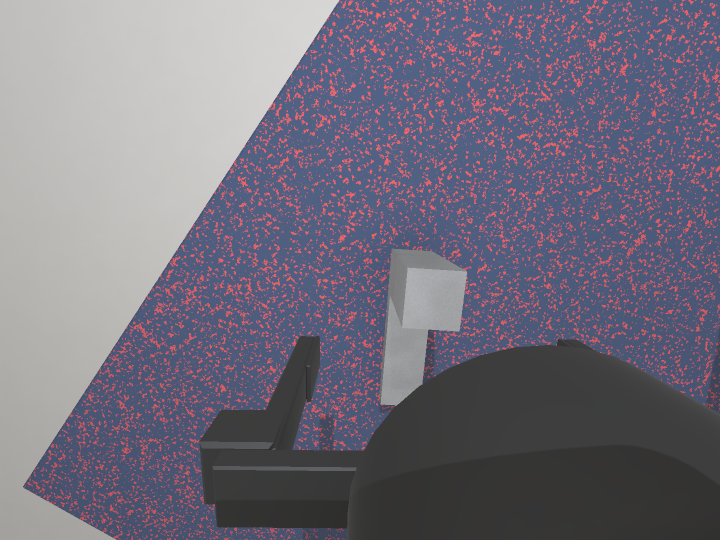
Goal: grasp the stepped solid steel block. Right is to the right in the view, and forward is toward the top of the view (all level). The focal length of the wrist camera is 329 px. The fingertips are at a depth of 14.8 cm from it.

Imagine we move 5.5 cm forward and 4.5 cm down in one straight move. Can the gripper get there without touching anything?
Yes

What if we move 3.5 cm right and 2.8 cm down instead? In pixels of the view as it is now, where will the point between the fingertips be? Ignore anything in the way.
[490, 329]

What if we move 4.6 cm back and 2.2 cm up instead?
[445, 479]

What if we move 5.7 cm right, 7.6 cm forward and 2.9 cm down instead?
[545, 183]

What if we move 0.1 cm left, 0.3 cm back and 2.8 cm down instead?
[424, 335]

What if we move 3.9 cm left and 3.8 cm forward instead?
[350, 268]

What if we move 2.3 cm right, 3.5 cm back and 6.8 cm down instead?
[445, 358]

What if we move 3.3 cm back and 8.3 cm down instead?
[408, 345]

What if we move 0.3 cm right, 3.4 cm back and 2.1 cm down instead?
[430, 395]
